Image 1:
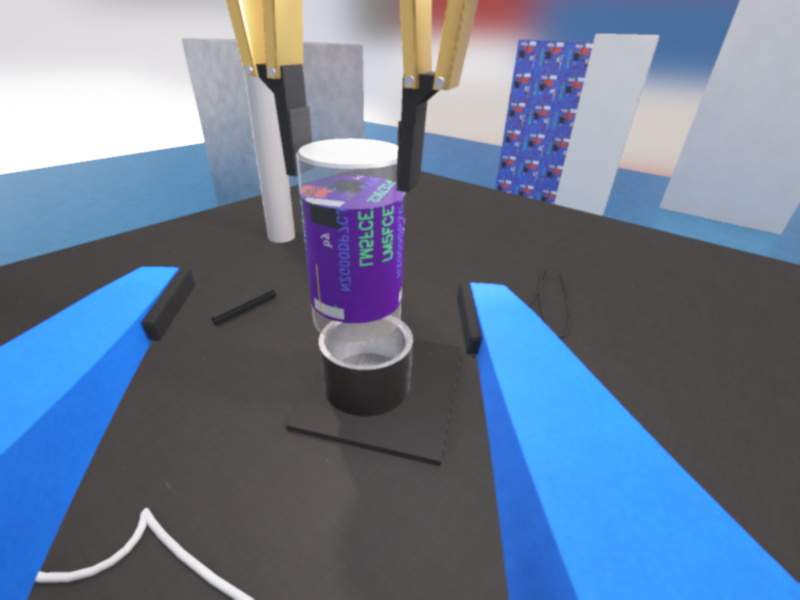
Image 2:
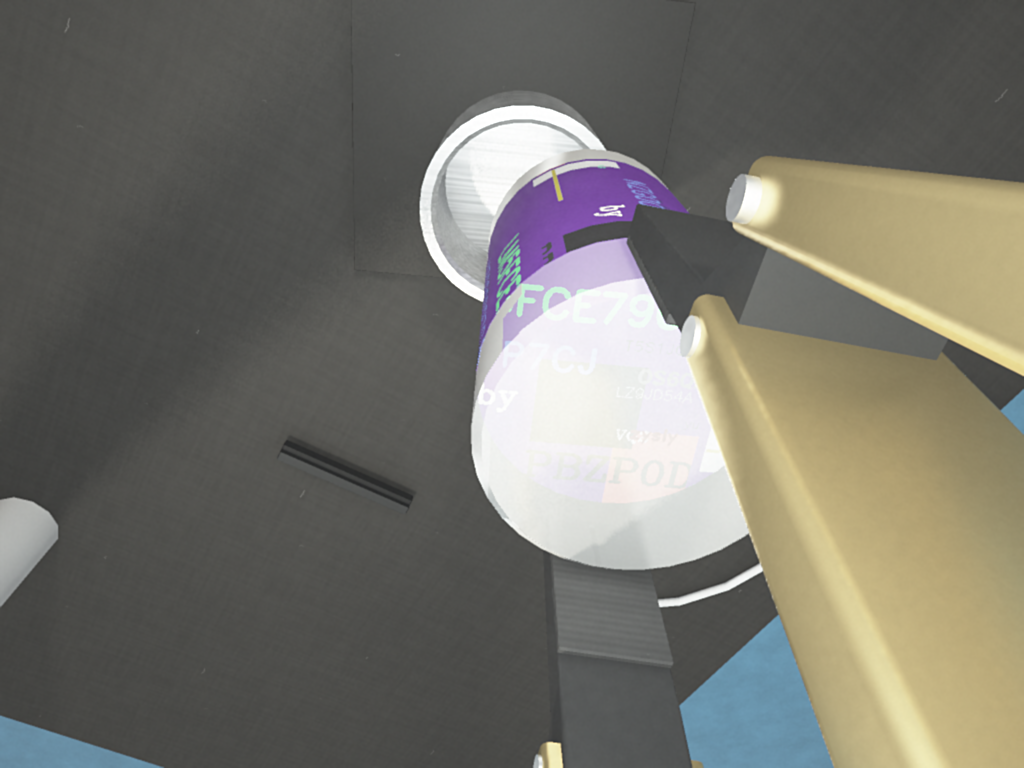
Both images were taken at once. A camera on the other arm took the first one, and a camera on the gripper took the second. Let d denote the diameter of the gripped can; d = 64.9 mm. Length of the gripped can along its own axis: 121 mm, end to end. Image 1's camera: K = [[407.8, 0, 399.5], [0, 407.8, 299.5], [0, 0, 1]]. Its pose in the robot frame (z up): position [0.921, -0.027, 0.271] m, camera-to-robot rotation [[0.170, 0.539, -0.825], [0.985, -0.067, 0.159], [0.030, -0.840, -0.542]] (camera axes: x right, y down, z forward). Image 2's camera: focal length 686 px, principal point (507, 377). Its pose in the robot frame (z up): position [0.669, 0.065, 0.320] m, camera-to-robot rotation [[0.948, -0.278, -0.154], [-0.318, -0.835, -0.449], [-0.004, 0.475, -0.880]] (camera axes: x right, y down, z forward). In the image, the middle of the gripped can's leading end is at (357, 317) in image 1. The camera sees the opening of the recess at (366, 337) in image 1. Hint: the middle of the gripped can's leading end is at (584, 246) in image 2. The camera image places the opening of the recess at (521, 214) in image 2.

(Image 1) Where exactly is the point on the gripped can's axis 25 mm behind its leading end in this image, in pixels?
(356, 289)
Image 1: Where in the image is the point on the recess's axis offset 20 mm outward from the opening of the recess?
(365, 318)
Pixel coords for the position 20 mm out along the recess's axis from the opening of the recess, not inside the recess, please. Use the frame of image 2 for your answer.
(522, 229)
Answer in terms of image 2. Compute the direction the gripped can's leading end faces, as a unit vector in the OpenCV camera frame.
[0.00, -0.48, 0.88]
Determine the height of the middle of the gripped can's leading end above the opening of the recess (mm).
35.0
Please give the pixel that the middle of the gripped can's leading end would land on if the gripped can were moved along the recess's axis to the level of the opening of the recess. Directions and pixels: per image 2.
(575, 218)
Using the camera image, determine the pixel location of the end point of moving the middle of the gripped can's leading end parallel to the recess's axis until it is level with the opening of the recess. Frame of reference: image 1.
(358, 353)
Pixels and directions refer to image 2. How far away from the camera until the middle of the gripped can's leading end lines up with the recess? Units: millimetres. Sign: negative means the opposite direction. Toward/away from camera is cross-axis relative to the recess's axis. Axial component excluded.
-5.8
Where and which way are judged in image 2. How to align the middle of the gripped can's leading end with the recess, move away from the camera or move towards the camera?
Towards
